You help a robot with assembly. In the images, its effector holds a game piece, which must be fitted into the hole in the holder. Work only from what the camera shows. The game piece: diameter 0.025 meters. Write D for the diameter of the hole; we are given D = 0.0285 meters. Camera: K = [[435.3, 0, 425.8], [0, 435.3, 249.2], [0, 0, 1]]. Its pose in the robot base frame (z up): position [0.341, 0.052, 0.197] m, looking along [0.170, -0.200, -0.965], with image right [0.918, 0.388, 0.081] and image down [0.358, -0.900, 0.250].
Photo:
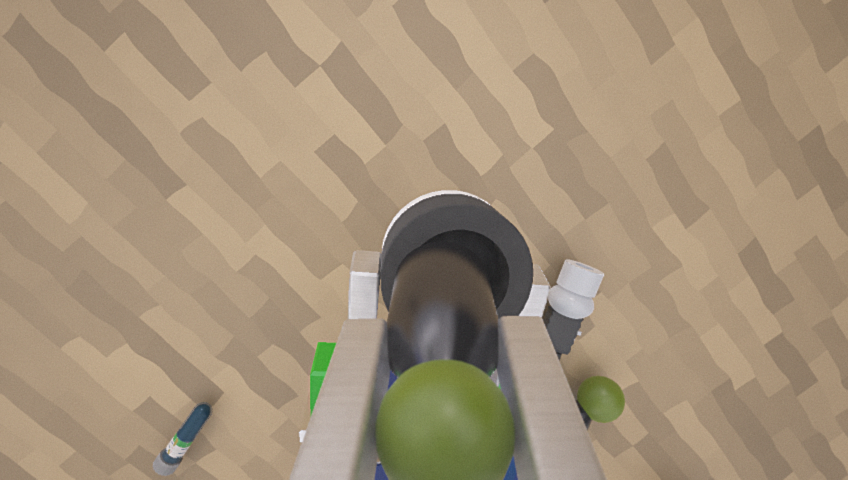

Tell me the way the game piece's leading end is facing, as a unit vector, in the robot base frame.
[0.03, 0.19, -0.98]

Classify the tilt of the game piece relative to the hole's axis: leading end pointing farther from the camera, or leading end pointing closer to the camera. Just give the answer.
Closer

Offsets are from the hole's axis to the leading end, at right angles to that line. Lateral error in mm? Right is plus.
-4.5 mm

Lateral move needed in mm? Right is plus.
4.5 mm

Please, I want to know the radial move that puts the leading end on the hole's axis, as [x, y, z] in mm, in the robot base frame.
[4.4, 1.9, 0.0]

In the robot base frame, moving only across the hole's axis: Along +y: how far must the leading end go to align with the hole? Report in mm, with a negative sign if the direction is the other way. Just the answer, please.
+1.9

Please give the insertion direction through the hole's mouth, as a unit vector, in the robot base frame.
[-0.01, 0.03, -1.00]

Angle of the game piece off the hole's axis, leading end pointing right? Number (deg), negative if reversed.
+8

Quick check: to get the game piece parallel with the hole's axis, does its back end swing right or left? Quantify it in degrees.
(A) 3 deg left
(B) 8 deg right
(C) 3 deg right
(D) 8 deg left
B

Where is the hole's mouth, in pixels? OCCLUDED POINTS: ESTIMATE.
(458, 280)

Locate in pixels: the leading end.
(441, 283)

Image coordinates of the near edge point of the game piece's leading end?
(426, 244)

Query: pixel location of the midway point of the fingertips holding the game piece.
(442, 343)

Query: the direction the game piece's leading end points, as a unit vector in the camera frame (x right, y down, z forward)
[0.02, -0.41, 0.91]

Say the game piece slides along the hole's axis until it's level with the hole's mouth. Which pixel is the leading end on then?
(440, 281)
